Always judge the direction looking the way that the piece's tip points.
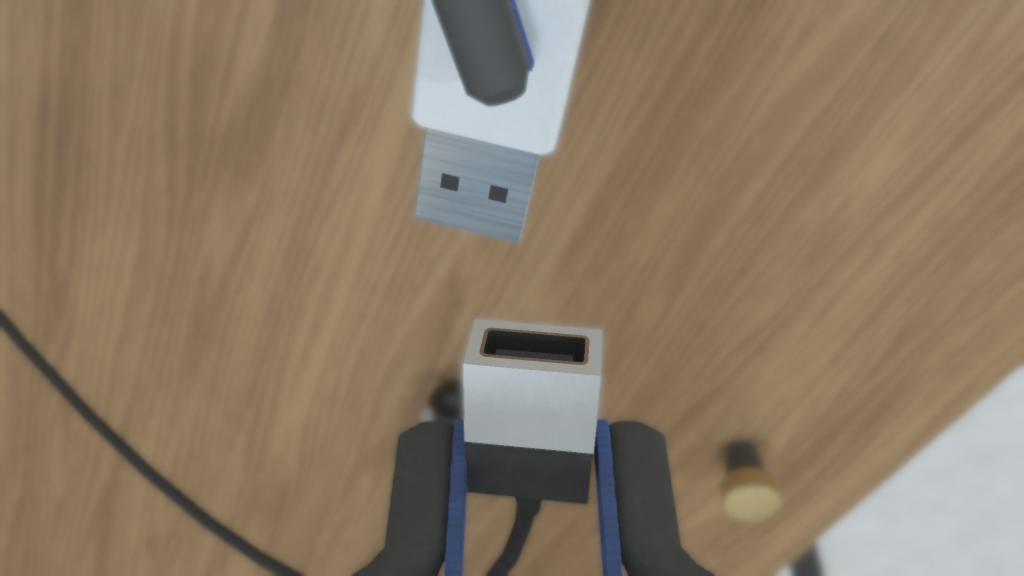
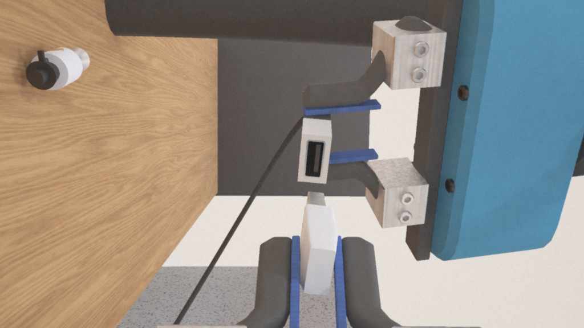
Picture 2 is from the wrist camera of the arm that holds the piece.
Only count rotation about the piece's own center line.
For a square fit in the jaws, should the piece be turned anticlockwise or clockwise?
anticlockwise
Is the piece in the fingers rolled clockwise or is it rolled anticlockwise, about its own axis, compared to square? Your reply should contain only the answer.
clockwise
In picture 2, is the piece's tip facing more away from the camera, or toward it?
away
